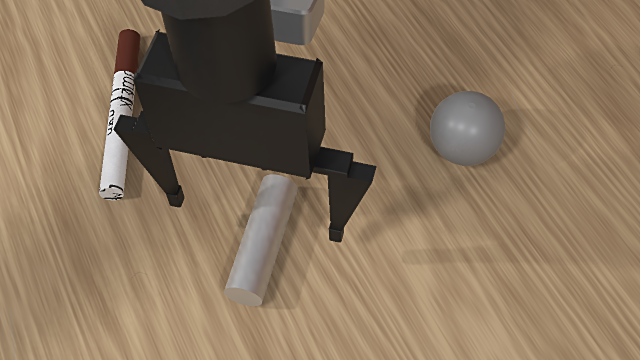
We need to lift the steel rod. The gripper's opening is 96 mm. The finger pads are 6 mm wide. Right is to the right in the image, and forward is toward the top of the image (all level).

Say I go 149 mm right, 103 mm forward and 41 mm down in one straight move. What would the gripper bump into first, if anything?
The ball
